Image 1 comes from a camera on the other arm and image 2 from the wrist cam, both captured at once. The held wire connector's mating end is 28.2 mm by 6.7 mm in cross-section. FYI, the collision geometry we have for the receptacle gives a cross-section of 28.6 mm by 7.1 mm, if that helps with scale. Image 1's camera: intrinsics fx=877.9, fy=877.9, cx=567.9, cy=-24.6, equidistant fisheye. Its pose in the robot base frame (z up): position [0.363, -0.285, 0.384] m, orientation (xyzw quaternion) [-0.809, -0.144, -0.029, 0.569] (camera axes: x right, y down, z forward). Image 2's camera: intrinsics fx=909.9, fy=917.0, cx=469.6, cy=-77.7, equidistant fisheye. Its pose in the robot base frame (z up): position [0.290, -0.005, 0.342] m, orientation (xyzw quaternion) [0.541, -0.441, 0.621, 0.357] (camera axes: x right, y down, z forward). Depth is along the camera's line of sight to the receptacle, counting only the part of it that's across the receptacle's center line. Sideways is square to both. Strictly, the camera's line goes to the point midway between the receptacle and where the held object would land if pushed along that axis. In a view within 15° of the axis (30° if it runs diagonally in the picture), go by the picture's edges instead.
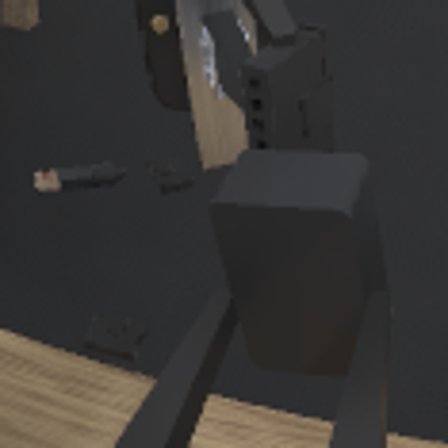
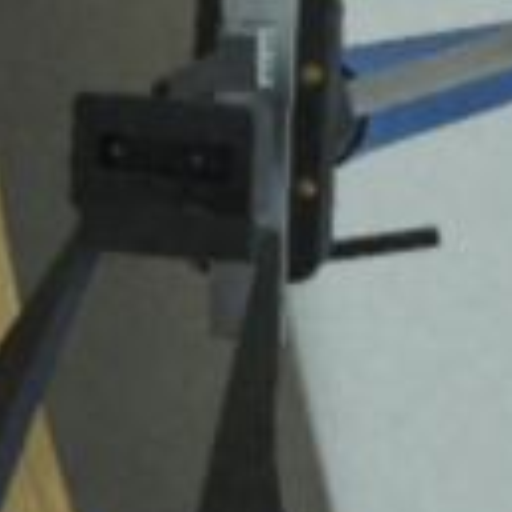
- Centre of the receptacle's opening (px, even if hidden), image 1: (321, 234)
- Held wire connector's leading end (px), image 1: (259, 135)
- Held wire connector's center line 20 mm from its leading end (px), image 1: (312, 93)
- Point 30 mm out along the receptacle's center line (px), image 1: (355, 144)
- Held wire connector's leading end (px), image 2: (206, 244)
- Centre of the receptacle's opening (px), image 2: (163, 157)
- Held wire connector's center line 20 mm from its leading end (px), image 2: (164, 234)
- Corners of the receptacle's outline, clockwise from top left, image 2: (96, 130), (235, 145), (234, 182), (95, 167)
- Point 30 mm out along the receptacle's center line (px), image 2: (106, 173)
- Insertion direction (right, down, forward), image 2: [-0.01, 0.16, 0.99]
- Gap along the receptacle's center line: 12.4 mm
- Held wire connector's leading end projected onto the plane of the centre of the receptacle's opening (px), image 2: (223, 232)
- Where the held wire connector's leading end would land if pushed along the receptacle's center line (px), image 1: (239, 173)
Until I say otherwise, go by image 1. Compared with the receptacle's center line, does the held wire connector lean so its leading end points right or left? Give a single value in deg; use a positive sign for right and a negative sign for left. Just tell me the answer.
-15
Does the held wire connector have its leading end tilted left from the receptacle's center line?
Yes
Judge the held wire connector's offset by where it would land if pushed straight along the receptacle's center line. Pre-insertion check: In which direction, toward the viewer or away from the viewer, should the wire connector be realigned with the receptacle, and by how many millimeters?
Away from the viewer, 4.6 mm
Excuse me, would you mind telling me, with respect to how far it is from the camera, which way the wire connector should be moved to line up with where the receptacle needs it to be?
Farther from the camera
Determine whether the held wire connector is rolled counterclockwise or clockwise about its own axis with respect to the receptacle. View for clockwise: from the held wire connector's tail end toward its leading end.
Counterclockwise
